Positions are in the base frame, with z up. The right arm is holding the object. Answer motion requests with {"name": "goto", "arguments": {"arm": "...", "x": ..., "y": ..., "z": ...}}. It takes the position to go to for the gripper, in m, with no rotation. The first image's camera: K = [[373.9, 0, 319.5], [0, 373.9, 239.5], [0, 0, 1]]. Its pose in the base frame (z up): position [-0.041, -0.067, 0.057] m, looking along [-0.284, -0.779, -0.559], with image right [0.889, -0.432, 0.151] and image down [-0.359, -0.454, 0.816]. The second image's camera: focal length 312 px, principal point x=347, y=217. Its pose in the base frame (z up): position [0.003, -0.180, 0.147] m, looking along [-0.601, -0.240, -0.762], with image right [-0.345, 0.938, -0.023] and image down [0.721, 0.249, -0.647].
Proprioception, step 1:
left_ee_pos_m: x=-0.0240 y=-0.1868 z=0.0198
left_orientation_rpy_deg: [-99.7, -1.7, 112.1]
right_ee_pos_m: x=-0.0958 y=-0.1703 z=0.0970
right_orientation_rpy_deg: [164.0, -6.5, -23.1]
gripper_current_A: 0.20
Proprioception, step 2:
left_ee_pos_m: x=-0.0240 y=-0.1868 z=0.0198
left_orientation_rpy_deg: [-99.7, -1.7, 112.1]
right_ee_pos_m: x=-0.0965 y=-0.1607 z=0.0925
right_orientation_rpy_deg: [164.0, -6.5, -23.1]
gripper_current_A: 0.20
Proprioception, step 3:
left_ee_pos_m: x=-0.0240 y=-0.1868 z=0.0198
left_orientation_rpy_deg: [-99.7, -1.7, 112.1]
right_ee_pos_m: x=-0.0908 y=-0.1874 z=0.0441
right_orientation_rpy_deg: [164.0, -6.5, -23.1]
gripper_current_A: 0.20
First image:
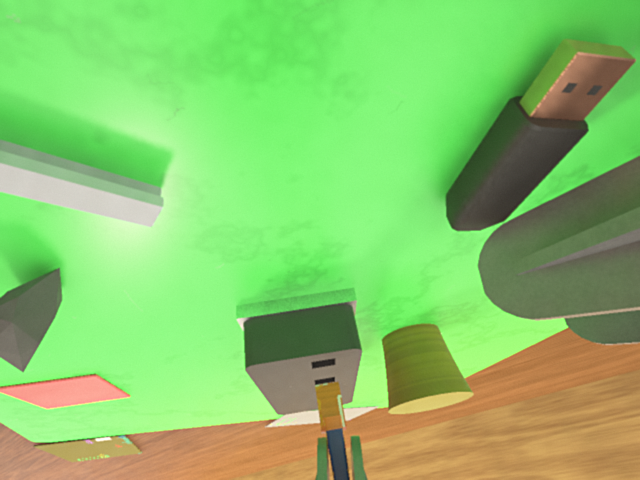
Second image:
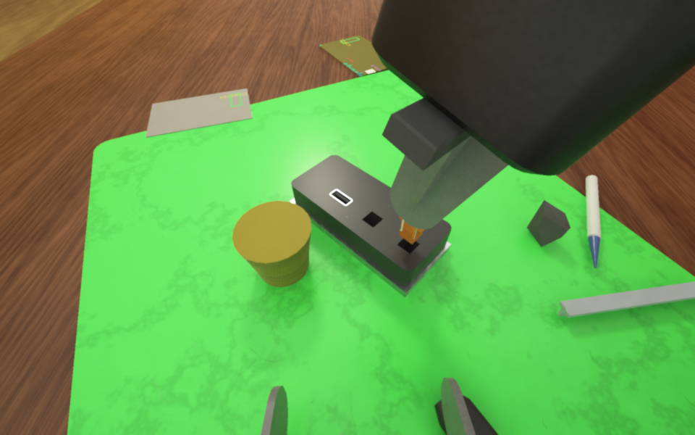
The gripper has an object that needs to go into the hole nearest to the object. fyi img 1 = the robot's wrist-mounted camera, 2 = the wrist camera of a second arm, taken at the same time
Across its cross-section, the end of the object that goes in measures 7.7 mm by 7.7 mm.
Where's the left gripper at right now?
x=-0.0240 y=-0.1868 z=0.0198

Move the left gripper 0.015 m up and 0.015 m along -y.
{"name": "goto", "arguments": {"arm": "left", "x": -0.0240, "y": -0.2018, "z": 0.0348}}

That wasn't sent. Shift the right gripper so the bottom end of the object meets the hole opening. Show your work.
Now at x=-0.0908 y=-0.1874 z=0.0441
Move by x=0.0000 y=0.0000 z=-0.0074
x: -0.0908 + 0.0000 = -0.0908
y: -0.1874 + 0.0000 = -0.1874
z: 0.0441 - 0.0074 = 0.0367
Final answer: {"name": "goto", "arguments": {"arm": "right", "x": -0.0908, "y": -0.1874, "z": 0.0367}}
